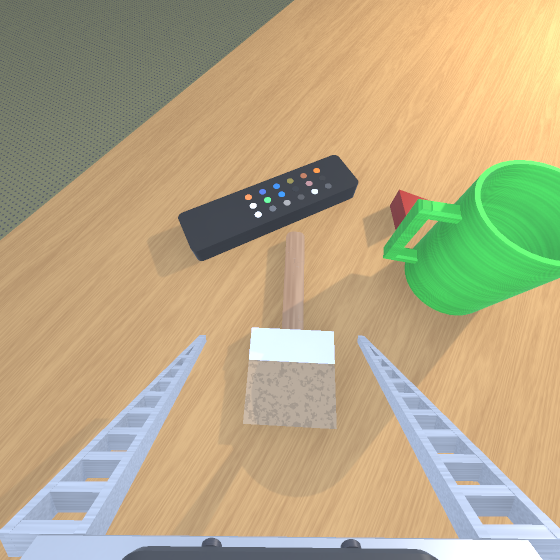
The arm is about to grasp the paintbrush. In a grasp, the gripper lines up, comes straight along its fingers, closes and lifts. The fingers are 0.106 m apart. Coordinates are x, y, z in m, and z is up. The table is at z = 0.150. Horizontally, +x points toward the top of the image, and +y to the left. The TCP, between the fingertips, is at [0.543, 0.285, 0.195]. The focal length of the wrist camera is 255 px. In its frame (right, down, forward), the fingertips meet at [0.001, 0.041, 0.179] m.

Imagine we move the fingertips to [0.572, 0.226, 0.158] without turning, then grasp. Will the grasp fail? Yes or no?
Yes

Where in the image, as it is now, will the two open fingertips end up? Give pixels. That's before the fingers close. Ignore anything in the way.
[287, 312] and [408, 312]

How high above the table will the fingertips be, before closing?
0.008 m

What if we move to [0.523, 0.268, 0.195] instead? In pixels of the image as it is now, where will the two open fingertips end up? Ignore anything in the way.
[227, 367] and [385, 368]
